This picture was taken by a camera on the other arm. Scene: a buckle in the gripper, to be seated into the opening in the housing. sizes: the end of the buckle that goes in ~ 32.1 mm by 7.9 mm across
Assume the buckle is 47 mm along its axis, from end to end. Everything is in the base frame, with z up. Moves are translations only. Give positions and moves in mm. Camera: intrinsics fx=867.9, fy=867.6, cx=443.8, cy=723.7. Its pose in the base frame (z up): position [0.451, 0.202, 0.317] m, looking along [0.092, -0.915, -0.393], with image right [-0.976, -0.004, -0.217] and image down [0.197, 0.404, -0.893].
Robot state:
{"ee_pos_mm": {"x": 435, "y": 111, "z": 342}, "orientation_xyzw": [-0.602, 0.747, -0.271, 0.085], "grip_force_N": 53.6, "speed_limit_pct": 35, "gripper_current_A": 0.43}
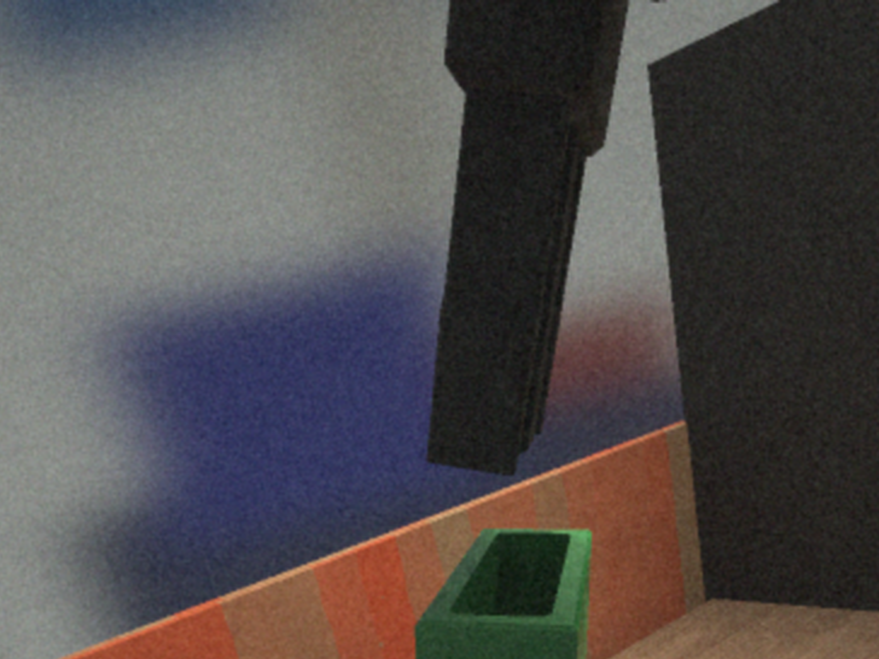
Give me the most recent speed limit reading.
35%
